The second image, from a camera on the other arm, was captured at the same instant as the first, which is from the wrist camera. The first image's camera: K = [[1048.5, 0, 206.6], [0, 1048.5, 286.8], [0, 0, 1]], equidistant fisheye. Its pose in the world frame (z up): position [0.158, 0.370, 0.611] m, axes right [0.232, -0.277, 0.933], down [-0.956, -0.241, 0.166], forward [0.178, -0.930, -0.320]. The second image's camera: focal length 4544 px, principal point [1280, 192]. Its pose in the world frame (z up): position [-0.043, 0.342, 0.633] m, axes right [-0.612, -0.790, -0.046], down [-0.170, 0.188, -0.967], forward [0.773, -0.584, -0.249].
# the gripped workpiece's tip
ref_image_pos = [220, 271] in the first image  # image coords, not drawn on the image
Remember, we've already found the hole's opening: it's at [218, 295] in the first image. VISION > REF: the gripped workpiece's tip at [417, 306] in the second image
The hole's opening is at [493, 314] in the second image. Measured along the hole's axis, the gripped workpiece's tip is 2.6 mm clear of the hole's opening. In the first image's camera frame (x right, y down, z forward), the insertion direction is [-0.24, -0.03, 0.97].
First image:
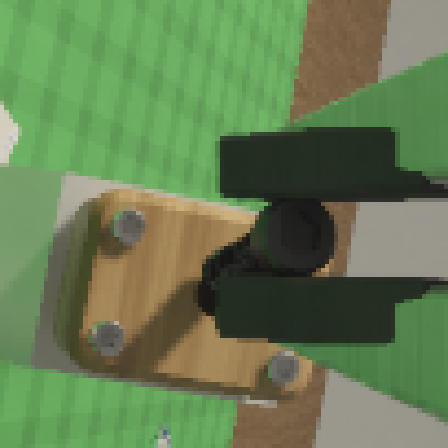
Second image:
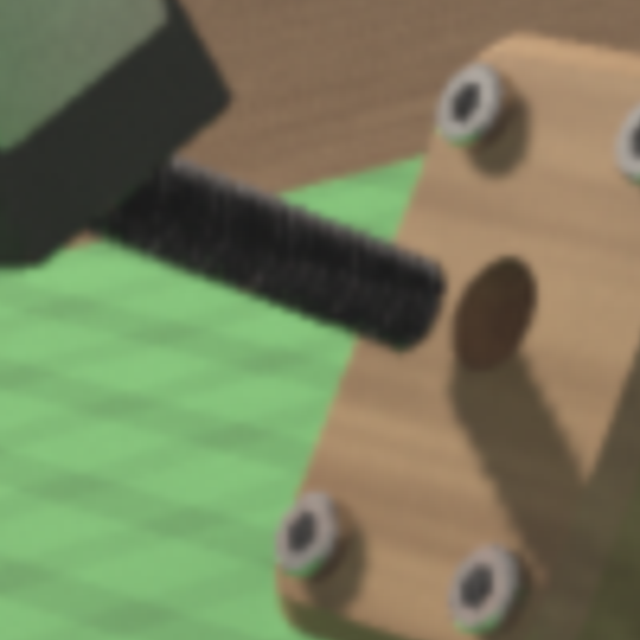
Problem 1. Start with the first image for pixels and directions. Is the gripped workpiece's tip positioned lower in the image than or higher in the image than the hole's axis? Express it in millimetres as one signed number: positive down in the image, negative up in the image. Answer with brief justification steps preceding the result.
Tip at [220, 271], hole at [218, 295]
Gap along the axis ≈ 2.6 mm
Pushed straight in, it lands at [216, 271]
Its miss has a component of 24.1 px up in the image
Scale that way ≈ 6.81 px/mm
Offset = 24.1 / 6.81 = 3.5 mm
So: -3.5
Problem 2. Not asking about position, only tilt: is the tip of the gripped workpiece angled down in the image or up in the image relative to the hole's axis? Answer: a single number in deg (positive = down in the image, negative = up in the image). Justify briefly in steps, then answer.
Tip at [220, 271]
30 mm back along its center line: [284, 241]
If it were straight, that would be at [285, 274]
The difference has a component of 33.5 px up in the image
At about 8.56 px/mm, that's 33.5 / 8.56 = 3.9 mm
Its back end leans asin(3.9 / 30) = 7° that way, so its tip points down in the image
So: 7
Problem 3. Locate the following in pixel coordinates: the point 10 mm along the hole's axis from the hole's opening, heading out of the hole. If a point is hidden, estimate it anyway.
[236, 297]
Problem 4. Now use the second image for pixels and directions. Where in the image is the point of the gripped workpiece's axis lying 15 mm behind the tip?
[197, 221]
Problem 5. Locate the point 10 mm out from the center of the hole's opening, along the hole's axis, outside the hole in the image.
[365, 256]
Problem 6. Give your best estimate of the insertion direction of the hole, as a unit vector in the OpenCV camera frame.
[0.59, 0.34, 0.73]
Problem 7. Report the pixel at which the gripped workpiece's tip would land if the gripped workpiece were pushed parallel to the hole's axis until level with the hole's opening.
[450, 321]
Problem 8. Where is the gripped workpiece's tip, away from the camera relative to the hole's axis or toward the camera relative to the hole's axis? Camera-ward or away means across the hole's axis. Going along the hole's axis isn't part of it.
Away
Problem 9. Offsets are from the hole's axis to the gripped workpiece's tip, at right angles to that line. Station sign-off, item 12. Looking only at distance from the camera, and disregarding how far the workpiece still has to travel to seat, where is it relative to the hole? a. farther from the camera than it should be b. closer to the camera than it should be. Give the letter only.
a
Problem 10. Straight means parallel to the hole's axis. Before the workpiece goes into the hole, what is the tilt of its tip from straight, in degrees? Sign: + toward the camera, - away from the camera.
+7°
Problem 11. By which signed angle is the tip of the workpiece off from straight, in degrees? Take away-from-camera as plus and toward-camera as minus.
-7°
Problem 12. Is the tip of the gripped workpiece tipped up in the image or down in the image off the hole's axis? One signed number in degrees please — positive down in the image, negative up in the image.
-2
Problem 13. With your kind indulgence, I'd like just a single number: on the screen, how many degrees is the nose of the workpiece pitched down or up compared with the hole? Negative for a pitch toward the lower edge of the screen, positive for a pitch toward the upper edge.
+2°
